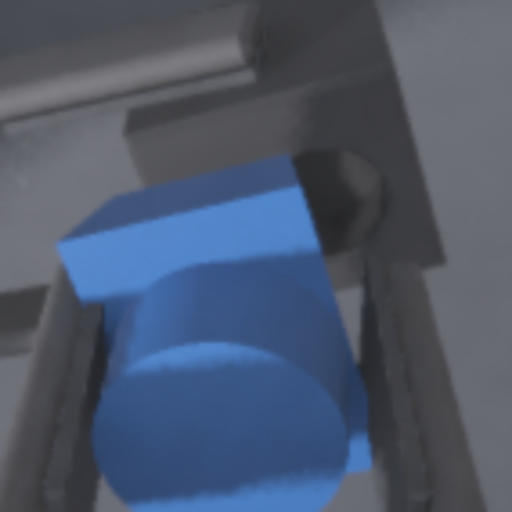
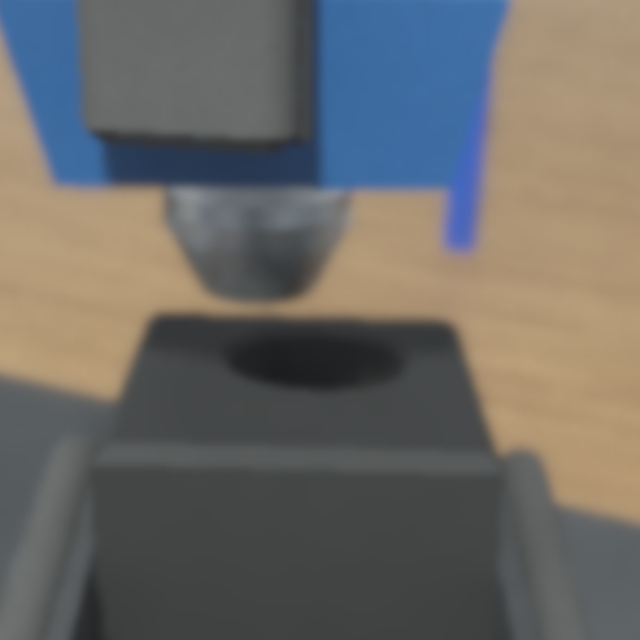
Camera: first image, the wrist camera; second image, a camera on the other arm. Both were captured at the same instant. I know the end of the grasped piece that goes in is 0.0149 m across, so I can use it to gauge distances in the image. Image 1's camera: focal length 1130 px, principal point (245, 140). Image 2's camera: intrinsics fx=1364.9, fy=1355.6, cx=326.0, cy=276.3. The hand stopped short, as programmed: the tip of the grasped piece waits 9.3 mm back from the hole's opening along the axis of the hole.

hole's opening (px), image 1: (326, 206)
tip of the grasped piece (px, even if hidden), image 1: (244, 231)
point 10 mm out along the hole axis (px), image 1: (332, 249)
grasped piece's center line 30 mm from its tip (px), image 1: (225, 394)
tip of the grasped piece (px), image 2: (258, 285)
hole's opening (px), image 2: (317, 355)
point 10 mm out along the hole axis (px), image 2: (320, 247)
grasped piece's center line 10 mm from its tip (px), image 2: (258, 164)
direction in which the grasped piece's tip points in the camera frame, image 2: [-0.01, 0.94, 0.33]
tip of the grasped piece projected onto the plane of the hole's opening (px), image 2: (256, 392)
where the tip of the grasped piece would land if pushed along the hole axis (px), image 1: (244, 193)

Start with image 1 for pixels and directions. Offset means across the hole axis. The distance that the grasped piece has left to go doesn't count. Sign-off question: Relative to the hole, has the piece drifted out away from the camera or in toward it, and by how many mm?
In toward the camera, 3 mm

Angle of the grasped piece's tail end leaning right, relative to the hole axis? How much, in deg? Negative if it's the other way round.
-3.3

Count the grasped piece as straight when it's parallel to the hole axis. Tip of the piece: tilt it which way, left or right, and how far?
3.3° to the left
